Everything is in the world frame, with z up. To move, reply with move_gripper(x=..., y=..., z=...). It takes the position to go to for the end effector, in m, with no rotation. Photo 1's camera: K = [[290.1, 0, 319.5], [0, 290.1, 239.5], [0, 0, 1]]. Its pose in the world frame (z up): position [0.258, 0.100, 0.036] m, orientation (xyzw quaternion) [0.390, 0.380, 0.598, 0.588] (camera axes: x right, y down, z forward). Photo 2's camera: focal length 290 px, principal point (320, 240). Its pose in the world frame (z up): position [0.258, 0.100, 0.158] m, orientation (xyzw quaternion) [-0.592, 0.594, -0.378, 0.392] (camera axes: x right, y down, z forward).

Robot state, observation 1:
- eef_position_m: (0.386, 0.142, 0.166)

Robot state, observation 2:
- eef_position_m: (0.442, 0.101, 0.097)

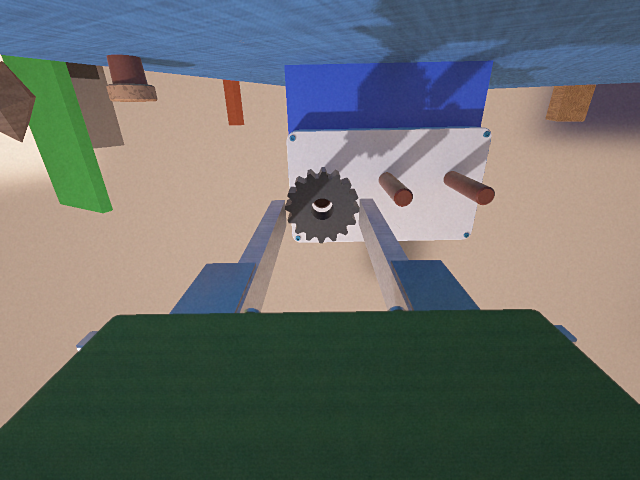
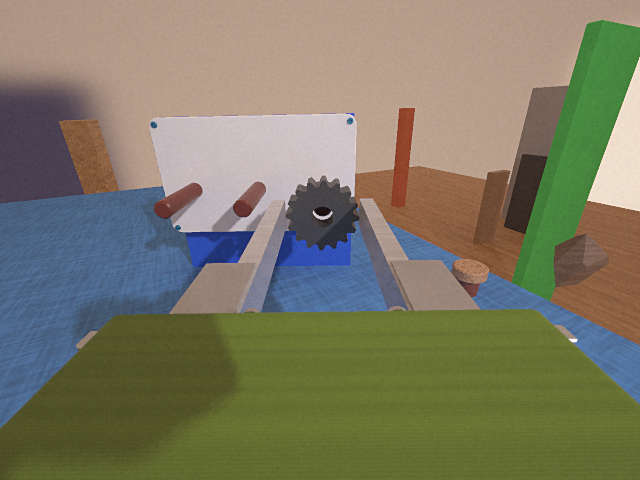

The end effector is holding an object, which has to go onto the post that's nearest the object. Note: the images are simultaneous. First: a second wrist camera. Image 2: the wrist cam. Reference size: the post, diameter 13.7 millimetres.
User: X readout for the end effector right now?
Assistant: 0.442
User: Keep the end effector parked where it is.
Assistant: move_gripper(x=0.442, y=0.101, z=0.097)
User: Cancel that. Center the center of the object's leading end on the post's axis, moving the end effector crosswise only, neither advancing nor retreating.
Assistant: move_gripper(x=0.442, y=0.101, z=0.097)
